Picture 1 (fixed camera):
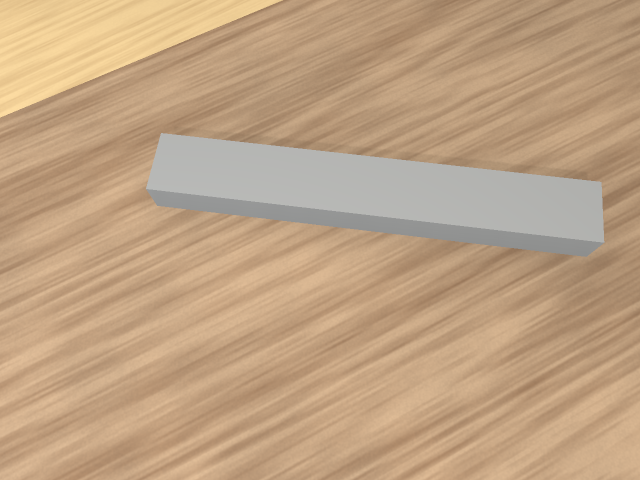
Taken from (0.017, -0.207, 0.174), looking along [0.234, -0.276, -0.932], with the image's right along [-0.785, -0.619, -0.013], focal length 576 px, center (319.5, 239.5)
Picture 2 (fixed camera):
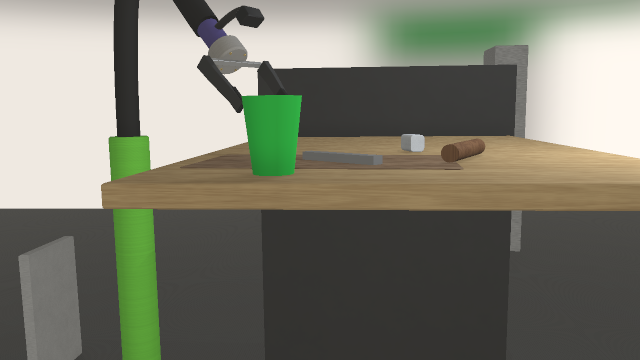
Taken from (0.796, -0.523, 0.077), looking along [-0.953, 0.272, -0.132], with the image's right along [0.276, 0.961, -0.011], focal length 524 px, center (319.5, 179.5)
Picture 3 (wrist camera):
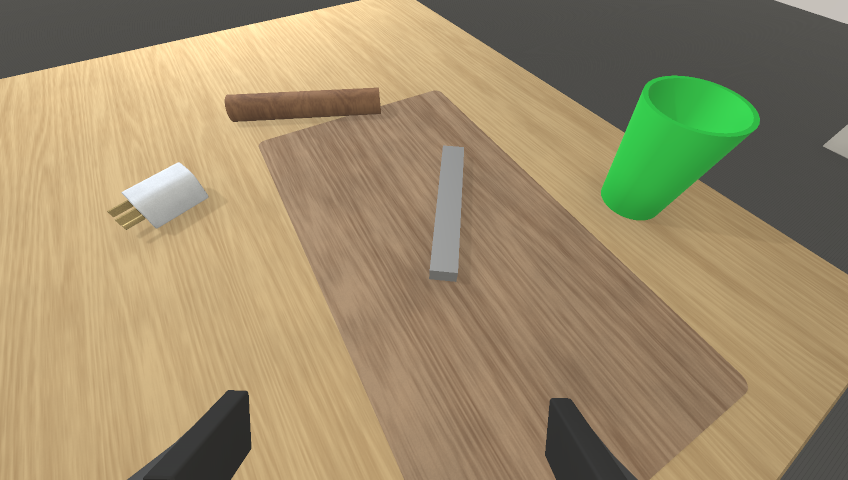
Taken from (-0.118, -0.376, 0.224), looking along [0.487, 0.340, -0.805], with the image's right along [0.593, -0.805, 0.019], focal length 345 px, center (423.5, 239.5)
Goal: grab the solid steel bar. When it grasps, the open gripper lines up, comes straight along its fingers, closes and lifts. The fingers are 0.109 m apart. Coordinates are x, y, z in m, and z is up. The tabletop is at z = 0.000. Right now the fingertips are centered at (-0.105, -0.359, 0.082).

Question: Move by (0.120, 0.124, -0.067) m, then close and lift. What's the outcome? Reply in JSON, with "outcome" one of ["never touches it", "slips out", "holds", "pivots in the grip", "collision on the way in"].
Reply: {"outcome": "collision on the way in"}
